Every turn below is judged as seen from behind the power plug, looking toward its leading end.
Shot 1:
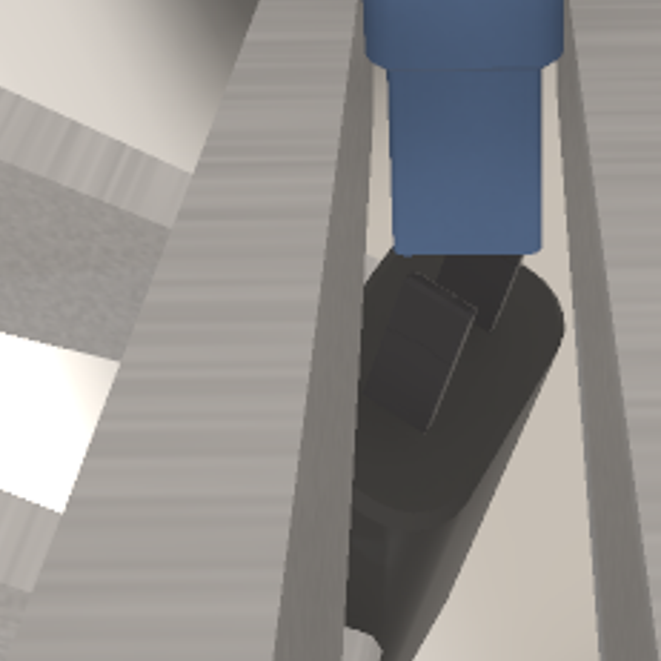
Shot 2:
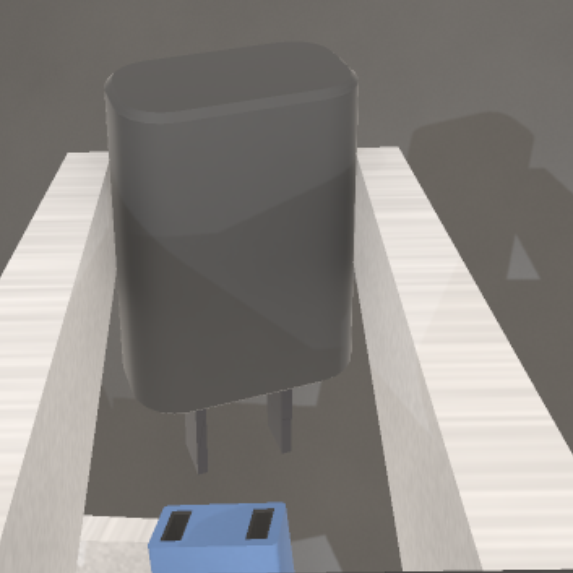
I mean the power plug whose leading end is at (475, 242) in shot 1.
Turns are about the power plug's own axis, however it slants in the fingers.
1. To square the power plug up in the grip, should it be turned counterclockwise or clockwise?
clockwise
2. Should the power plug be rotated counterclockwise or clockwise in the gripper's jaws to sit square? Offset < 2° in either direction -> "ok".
clockwise
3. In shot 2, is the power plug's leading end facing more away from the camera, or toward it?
away
